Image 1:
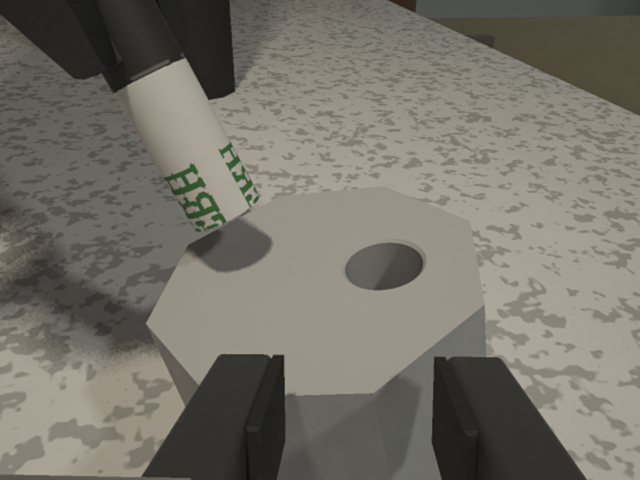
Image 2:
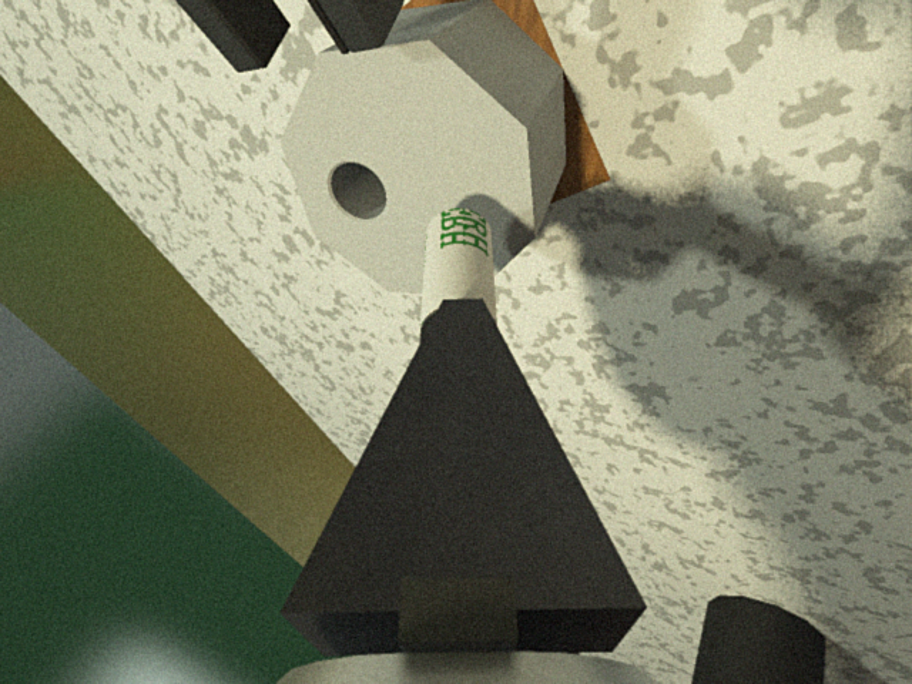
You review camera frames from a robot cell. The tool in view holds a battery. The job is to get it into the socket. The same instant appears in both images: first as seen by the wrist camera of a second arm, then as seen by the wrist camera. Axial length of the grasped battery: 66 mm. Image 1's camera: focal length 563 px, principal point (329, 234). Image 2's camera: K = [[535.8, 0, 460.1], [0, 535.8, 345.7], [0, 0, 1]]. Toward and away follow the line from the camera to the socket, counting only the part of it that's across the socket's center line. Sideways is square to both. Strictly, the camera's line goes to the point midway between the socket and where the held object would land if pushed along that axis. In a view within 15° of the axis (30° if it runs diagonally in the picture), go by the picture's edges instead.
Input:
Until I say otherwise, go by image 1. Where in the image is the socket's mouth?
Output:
(383, 262)
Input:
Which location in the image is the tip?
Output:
(227, 213)
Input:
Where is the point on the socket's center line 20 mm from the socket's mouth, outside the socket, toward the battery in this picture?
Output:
(372, 192)
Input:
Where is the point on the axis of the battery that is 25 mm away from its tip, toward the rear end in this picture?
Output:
(176, 123)
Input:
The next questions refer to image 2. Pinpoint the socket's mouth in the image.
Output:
(357, 193)
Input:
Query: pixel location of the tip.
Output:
(458, 234)
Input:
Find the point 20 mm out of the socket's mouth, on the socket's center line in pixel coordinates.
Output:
(327, 223)
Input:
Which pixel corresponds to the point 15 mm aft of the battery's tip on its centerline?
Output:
(458, 270)
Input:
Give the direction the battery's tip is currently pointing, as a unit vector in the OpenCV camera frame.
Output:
[0.00, -0.75, 0.66]
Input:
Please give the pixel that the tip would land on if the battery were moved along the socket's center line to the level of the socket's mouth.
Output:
(473, 211)
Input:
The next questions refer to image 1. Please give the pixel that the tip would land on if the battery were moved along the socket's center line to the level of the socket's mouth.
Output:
(242, 258)
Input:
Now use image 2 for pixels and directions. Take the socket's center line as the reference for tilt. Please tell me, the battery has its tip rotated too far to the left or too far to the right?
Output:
Too far to the left.
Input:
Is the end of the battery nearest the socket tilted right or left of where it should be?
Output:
left
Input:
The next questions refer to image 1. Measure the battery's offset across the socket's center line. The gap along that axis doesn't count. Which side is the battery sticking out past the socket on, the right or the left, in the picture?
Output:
left
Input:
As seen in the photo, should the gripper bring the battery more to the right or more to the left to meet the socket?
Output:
It should bring it more to the right.
